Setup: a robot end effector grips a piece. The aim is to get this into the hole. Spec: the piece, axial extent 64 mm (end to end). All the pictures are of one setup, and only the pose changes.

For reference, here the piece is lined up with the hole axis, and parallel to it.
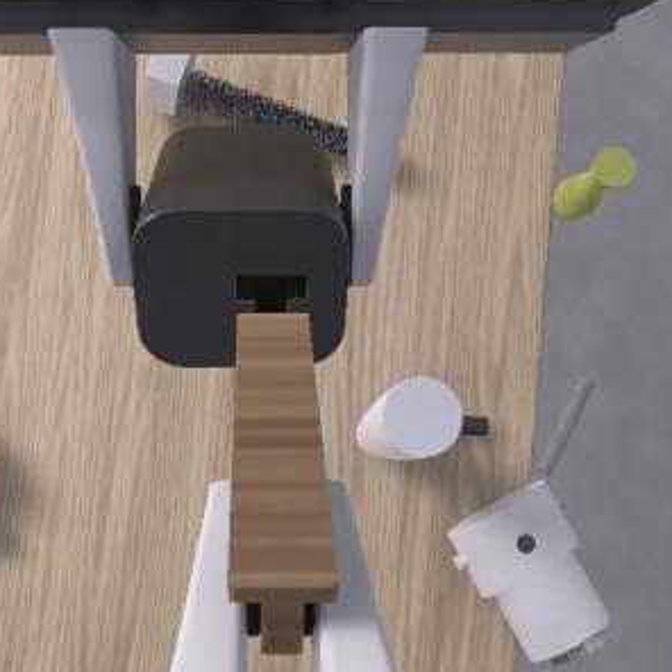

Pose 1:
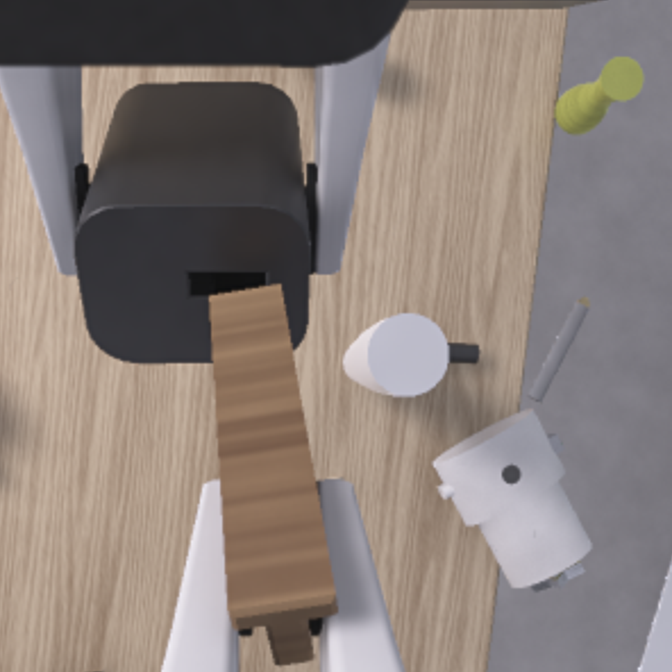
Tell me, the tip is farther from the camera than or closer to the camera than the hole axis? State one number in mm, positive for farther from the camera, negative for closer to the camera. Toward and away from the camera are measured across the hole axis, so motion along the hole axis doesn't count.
-1
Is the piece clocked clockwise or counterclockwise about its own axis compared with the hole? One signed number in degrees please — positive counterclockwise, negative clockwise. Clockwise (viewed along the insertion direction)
8.4

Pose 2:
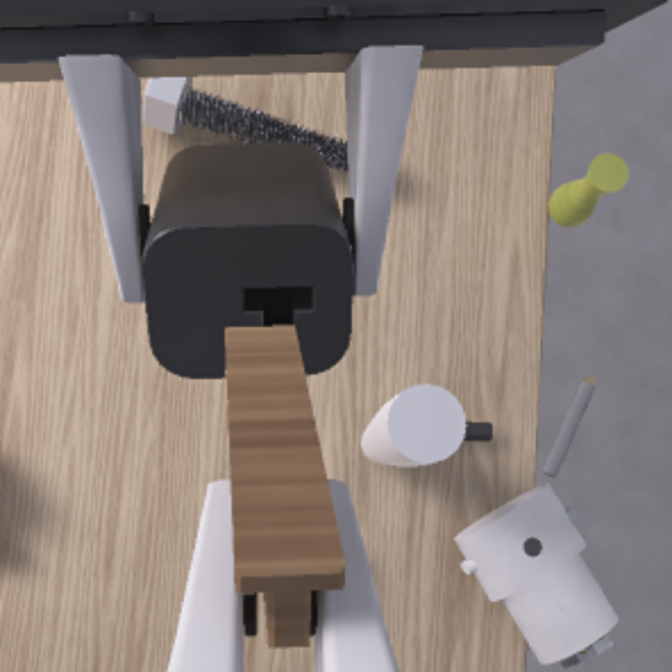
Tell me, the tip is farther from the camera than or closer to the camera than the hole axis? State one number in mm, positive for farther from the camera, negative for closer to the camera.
-1
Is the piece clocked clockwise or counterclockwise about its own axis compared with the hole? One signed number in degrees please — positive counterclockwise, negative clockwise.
-1.3

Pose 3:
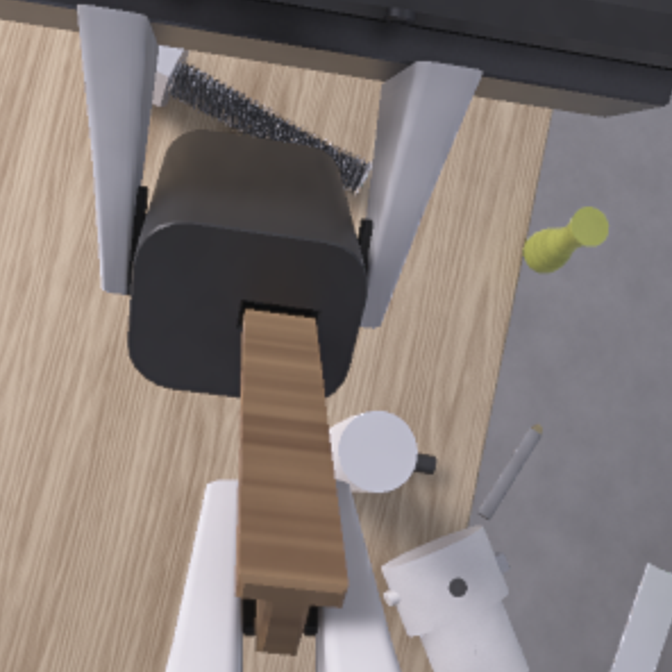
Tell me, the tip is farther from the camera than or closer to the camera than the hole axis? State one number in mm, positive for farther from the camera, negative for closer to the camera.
0
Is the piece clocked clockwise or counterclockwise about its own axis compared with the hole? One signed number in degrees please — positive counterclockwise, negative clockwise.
0.0

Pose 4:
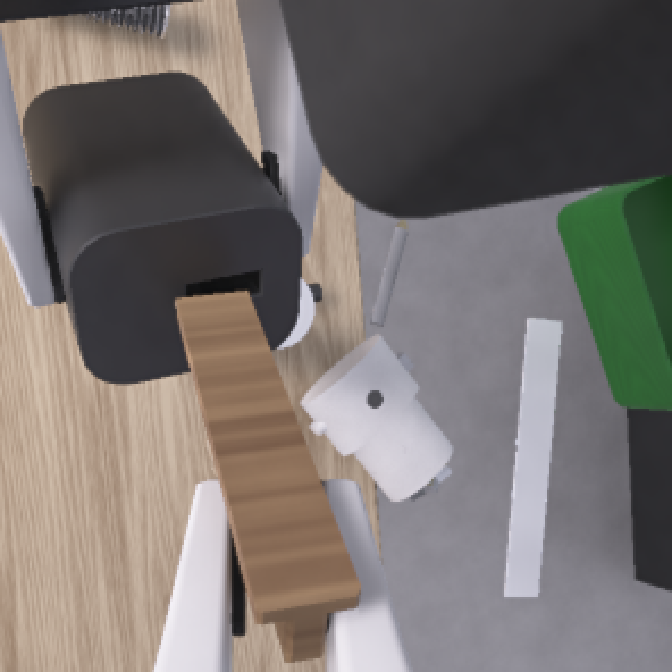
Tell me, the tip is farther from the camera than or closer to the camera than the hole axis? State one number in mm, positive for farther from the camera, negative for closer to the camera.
-1
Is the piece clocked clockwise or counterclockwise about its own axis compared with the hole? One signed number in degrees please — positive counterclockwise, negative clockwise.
-1.1
